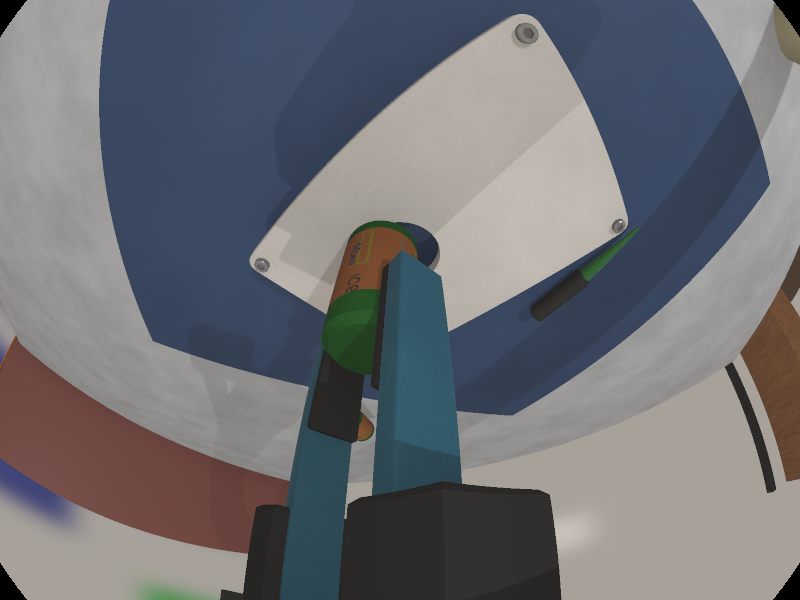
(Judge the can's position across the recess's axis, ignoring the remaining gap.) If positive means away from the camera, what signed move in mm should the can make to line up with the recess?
+4 mm
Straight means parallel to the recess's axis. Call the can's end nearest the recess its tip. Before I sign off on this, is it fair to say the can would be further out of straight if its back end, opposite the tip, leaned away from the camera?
No
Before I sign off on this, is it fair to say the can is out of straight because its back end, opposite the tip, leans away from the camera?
No
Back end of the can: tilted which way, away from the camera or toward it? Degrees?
Toward the camera, 4.6°
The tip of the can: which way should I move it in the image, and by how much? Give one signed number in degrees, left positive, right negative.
2.3°
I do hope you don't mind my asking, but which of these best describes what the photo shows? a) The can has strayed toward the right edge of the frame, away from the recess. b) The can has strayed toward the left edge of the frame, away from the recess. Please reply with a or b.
b
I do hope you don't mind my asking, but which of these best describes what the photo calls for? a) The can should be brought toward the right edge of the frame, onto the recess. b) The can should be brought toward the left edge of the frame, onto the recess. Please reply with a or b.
a
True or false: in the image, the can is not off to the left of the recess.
False
